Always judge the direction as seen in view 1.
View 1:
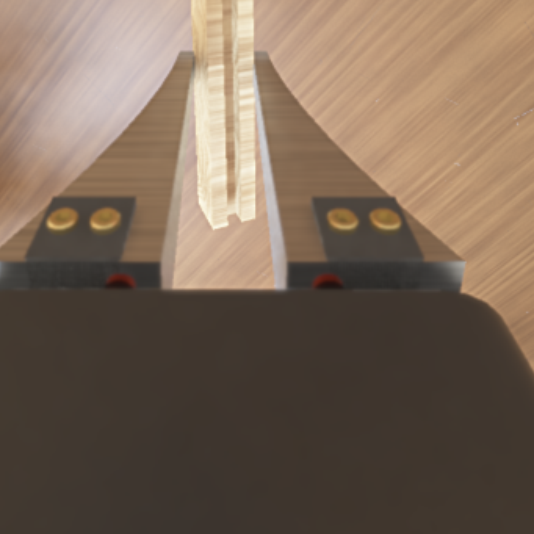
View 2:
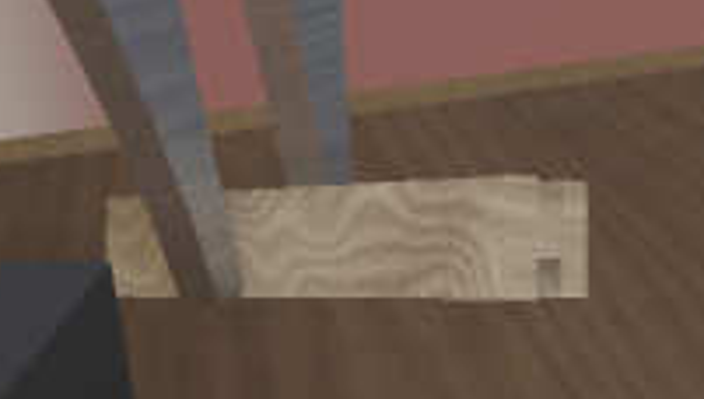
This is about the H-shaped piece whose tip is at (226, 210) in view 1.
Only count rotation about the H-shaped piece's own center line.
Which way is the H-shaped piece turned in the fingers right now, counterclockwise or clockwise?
counterclockwise
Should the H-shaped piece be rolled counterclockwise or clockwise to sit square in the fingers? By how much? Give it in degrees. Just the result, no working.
clockwise, 20.9°
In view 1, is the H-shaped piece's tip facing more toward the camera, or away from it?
away
